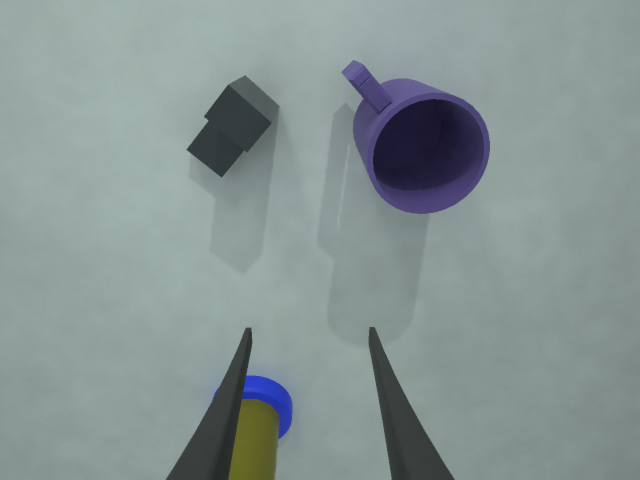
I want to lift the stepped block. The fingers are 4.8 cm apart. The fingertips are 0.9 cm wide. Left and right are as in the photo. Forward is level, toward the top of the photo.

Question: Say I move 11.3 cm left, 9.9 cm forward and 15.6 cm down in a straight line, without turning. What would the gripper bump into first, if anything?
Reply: Nothing
